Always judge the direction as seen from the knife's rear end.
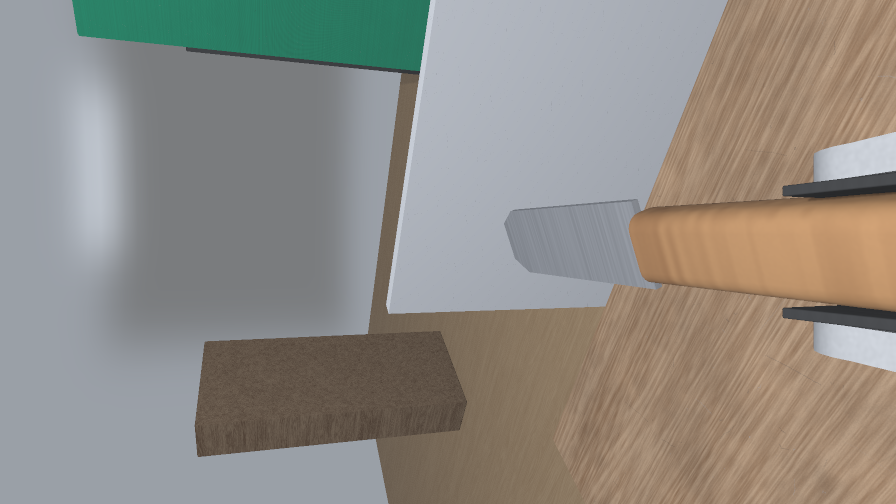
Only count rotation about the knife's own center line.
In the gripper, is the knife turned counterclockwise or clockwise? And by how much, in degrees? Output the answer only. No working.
Counterclockwise, 20°
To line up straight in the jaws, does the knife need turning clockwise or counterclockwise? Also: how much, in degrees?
Clockwise, 20°
